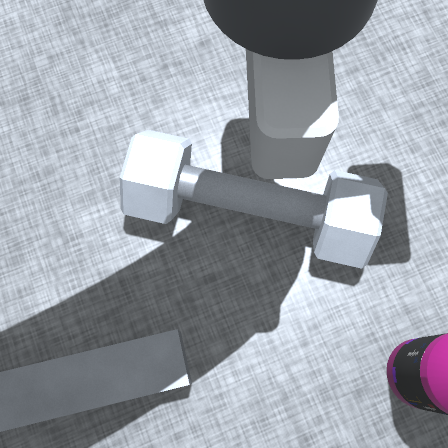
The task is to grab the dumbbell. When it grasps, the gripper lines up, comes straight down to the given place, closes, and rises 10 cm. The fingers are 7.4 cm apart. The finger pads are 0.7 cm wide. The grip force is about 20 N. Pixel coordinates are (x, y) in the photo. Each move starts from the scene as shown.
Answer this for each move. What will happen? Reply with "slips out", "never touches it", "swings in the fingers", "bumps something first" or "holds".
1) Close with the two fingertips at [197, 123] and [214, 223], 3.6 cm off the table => slips out
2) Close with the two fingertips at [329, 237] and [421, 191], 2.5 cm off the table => bumps something first
